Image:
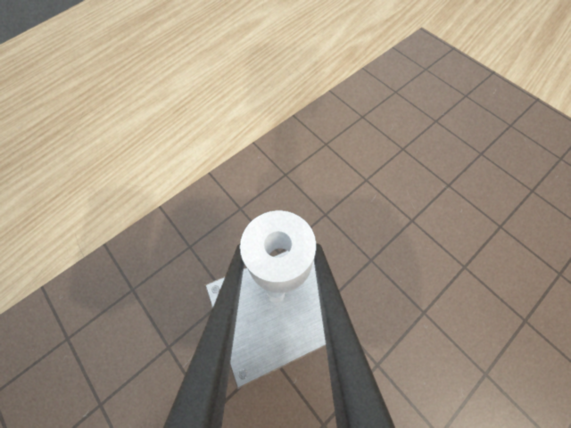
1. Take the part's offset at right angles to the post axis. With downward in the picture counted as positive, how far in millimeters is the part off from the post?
-10.7 mm
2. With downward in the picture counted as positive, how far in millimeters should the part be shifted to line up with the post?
+10.7 mm
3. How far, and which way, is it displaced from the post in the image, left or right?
2.2 mm right
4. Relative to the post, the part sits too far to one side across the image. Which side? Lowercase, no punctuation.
right
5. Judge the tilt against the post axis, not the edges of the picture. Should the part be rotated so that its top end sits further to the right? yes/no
yes
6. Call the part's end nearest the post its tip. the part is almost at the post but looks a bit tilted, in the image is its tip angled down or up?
its tip is angled down.
